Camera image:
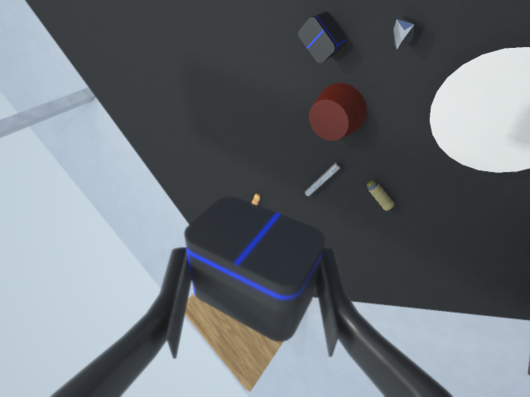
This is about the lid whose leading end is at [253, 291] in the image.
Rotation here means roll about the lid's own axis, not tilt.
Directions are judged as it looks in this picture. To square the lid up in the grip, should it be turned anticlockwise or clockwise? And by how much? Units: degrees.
anticlockwise, 30.7°
